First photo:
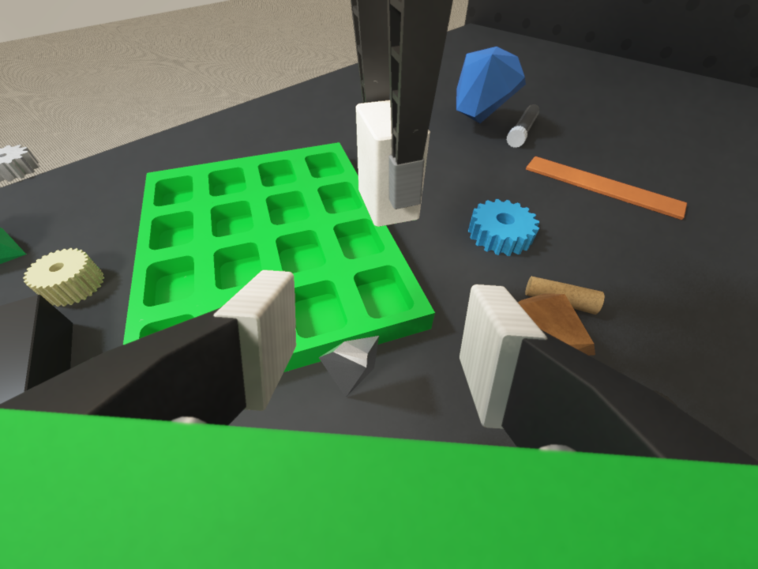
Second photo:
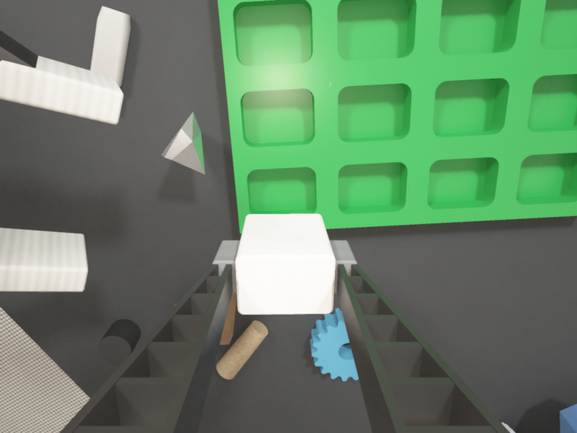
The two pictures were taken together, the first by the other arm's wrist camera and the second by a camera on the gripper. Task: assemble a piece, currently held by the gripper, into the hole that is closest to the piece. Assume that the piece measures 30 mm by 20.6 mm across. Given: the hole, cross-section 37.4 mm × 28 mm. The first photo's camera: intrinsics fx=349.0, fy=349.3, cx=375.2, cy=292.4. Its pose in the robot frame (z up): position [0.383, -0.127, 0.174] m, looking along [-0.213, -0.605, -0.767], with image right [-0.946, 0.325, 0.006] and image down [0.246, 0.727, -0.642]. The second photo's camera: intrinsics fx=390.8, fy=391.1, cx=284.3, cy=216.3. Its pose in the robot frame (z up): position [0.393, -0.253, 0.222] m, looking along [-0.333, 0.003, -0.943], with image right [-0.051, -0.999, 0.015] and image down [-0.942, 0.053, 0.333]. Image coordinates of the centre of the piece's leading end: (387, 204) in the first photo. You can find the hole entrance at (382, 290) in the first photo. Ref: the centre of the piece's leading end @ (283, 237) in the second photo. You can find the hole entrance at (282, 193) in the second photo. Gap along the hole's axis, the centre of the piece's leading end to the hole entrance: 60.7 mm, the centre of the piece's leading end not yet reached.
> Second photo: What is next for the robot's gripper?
Twist the piece 2.9° anticlockwise, as seen from its rear end. Then guide it straight in.
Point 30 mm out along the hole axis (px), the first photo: (384, 253)
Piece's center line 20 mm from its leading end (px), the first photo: (389, 163)
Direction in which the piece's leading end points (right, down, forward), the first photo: [-0.01, 0.64, 0.77]
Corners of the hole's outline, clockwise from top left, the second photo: (246, 170), (315, 166), (317, 215), (250, 219)
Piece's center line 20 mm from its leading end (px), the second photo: (284, 259)
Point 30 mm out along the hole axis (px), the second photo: (282, 210)
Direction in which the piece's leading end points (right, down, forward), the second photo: [-0.02, -0.33, 0.94]
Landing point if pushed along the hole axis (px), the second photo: (282, 195)
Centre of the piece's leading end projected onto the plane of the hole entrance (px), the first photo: (384, 289)
